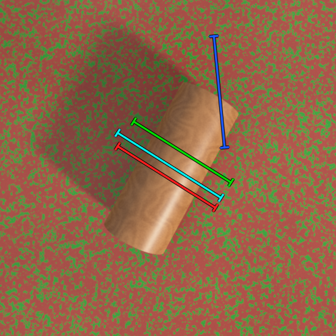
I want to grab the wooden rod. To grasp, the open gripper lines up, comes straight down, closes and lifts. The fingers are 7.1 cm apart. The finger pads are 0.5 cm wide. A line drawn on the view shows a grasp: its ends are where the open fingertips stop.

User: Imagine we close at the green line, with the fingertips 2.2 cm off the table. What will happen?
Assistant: It's held firmly, and lifts cleanly.
